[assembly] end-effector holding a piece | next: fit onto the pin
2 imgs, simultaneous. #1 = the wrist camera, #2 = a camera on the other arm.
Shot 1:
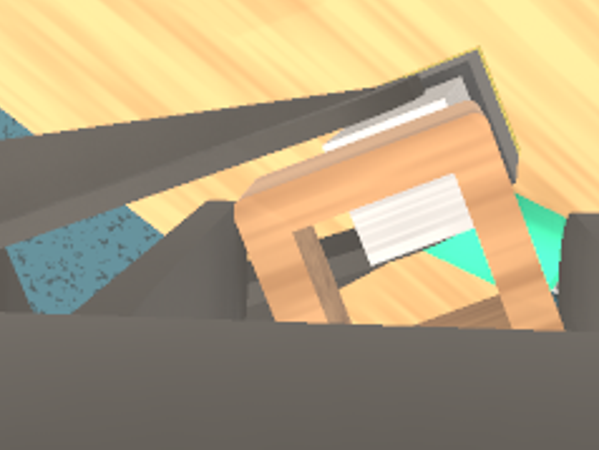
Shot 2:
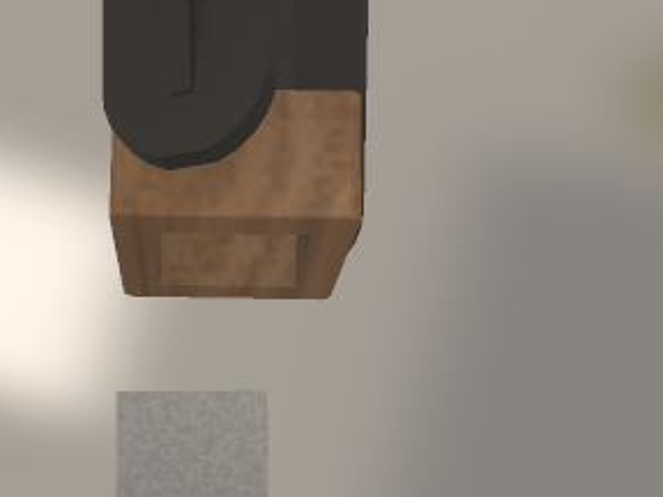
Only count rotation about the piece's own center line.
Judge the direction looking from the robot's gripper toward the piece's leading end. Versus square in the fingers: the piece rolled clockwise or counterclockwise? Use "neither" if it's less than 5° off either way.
counterclockwise
